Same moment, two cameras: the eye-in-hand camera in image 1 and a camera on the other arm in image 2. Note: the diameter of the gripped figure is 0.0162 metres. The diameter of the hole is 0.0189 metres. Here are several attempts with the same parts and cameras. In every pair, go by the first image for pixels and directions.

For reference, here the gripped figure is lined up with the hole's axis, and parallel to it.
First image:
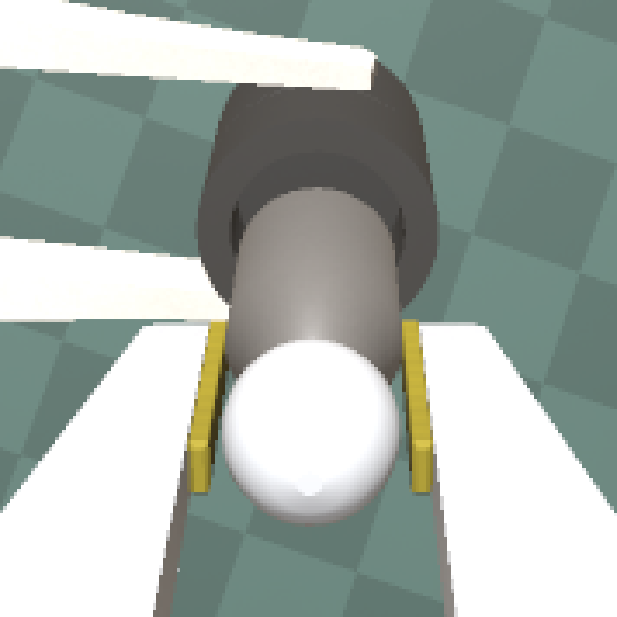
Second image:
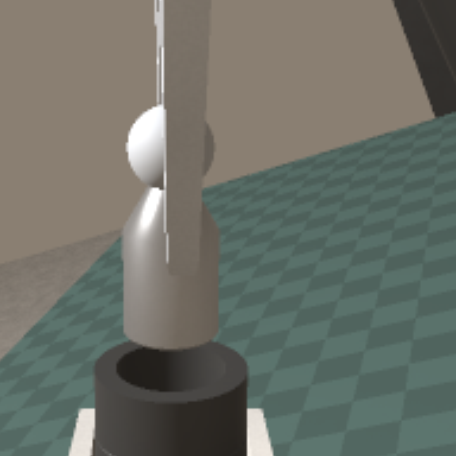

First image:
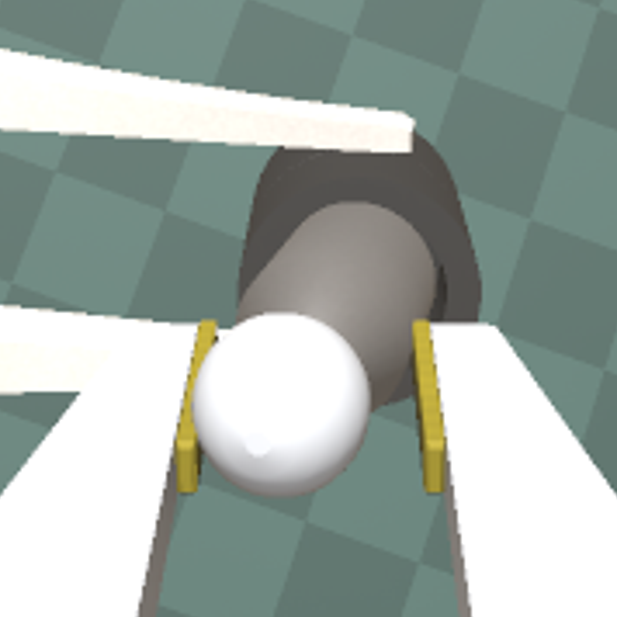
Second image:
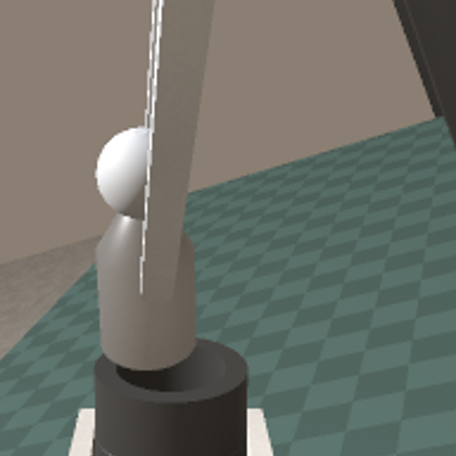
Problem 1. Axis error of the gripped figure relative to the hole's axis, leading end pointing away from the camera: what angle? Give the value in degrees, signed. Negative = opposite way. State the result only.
2.5
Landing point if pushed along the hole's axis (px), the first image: (358, 261)
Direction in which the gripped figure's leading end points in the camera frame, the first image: [0.21, -0.15, 0.97]

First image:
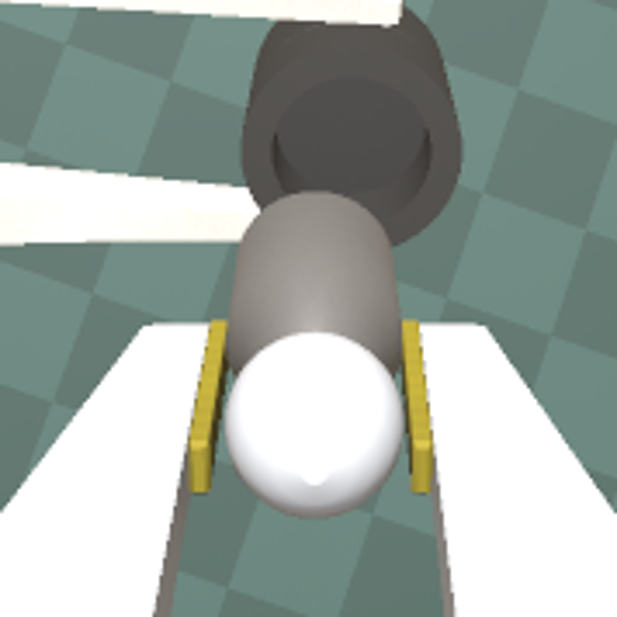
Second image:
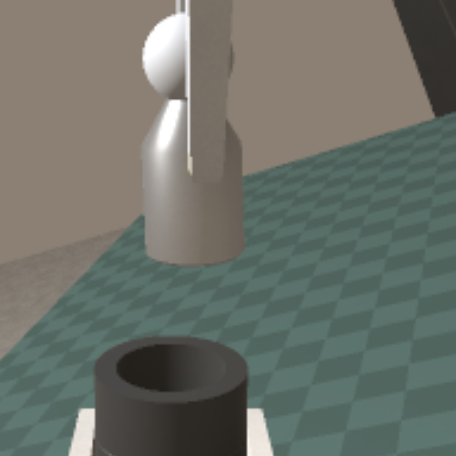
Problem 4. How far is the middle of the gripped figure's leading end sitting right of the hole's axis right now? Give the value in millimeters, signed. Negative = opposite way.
-4.0
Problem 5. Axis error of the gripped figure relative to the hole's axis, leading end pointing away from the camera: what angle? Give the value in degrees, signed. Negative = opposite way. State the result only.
2.1
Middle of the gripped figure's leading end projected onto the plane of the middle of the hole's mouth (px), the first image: (317, 183)
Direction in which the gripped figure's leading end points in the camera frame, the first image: [-0.02, -0.24, 0.97]

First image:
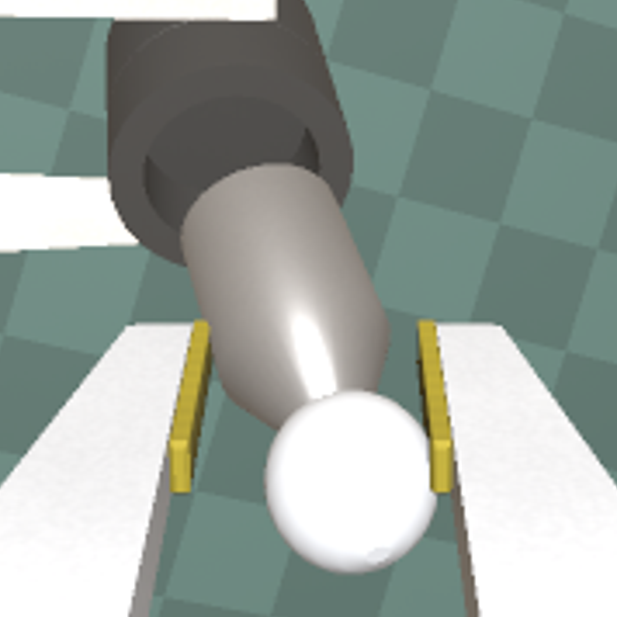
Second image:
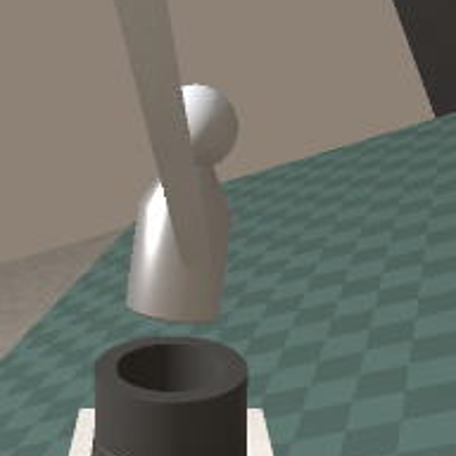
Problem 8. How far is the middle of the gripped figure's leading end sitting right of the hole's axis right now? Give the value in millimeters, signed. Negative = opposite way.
1.8
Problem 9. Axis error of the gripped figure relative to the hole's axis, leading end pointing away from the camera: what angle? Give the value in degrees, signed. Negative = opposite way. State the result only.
-8.6
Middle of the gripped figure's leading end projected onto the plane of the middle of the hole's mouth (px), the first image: (249, 173)
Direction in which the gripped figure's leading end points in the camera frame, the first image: [-0.29, -0.56, 0.78]
